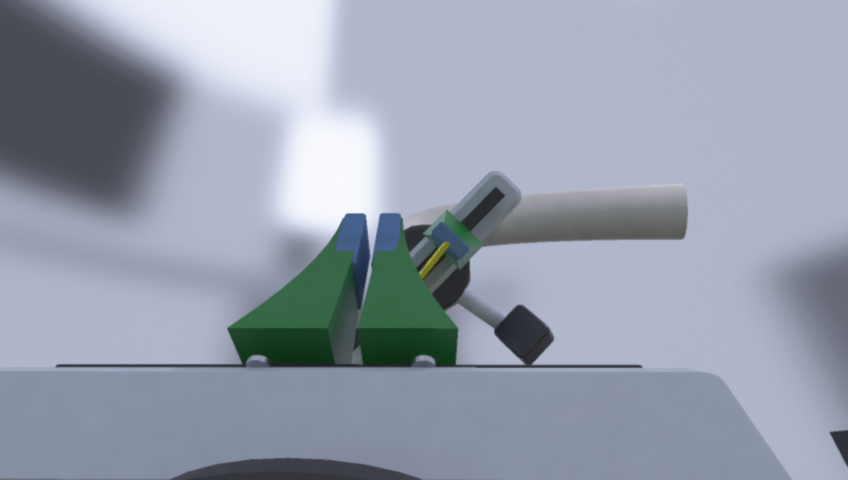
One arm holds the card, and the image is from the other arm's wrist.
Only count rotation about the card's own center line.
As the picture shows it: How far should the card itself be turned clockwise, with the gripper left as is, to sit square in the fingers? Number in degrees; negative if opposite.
+5.7

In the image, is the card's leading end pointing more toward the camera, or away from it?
Toward

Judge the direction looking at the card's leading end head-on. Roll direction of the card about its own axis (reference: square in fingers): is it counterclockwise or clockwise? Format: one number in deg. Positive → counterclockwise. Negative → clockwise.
+5.7

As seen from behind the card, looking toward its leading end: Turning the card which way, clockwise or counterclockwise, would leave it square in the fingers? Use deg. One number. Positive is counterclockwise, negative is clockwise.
+5.7
